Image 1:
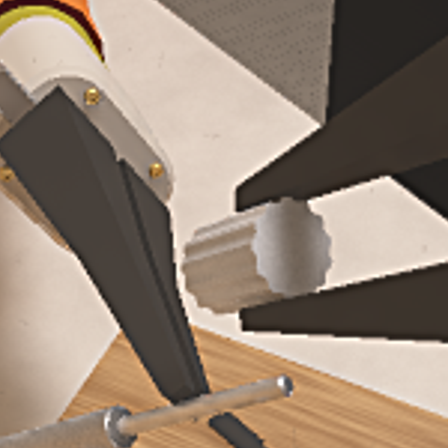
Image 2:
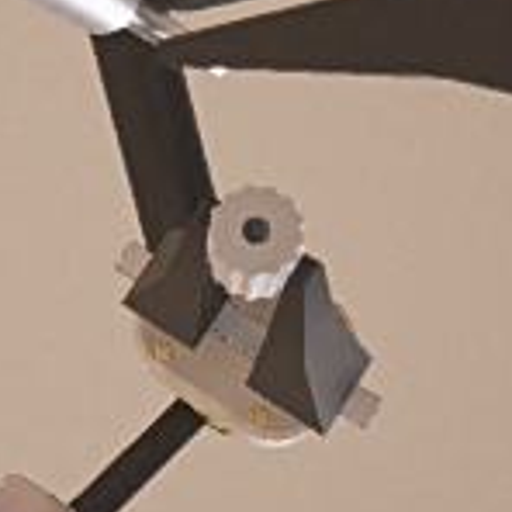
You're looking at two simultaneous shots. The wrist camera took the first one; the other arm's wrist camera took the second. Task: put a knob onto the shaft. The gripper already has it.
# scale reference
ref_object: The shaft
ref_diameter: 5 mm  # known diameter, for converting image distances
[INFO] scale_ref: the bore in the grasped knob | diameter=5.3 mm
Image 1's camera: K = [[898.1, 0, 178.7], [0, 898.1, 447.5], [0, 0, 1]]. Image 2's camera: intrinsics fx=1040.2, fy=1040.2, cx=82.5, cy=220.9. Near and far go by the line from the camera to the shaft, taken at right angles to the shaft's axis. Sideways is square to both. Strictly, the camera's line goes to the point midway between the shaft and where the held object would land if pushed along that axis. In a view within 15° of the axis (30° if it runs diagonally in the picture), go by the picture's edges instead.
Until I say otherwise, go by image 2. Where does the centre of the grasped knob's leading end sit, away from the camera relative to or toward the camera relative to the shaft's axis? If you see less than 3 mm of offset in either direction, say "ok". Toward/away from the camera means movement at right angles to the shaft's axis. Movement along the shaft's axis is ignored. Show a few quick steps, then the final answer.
Image 2: leading end at (256, 230), shaft at (215, 63)
Image 1: leading end at (219, 269), shaft at (288, 384)
Let g be the gap along the axis, d the offset away from image 2's camera, and s the offset downward in image 2
s ≈ 25.4 mm
In image 2 it looks 22.8 mm out along the axis: 0.37 g - 0.91 d + 0.16 s = 22.8
In image 1 it looks -7.5 mm out along the axis: 0.85 g - 0.13 d - 0.51 s = -7.5
Solving: g = 3.5 mm, d = -19.2 mm
Answer: Toward
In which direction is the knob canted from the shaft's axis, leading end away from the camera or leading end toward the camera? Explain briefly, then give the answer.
Leading end at (256, 230)
20 mm back along its center line: (253, 254)
If it were straight, that would be at (284, 235)
The difference has a component of 18.9 px away from the camera
At about 4.84 px/mm, that's 18.9 / 4.84 = 3.9 mm
Its back end leans asin(3.9 / 20) = 11° that way, so its leading end points toward the camera
Answer: Toward
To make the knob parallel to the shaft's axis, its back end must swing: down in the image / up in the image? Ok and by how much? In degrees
Up, 17 degrees
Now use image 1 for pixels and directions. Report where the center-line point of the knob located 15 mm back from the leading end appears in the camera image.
(266, 256)
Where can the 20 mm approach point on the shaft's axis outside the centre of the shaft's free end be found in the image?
(371, 363)
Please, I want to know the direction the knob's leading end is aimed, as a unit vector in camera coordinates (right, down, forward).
[-0.53, -0.01, 0.85]
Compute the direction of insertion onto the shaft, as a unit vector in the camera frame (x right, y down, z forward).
[-0.75, 0.17, 0.63]
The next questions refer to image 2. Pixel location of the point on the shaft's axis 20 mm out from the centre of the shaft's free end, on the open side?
(246, 82)
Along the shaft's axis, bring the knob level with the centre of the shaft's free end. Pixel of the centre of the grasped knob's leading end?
(251, 229)
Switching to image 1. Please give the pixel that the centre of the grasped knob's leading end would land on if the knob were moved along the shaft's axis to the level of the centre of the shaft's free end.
(206, 274)
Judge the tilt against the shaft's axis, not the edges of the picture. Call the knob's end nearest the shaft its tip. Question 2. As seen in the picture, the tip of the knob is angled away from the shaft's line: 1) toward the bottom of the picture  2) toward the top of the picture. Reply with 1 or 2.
2
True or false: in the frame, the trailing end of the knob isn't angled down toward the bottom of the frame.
False
